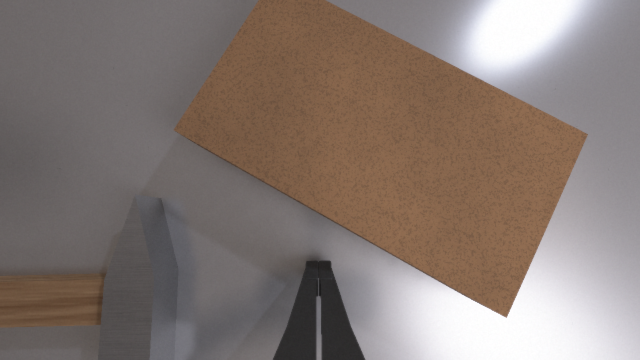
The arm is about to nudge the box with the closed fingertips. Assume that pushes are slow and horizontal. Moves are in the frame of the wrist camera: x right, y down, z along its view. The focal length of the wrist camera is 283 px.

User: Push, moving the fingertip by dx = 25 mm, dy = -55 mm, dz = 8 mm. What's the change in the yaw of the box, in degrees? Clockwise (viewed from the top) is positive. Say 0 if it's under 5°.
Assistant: 0

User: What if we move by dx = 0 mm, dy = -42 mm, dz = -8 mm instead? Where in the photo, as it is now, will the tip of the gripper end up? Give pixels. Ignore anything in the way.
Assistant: [318, 205]
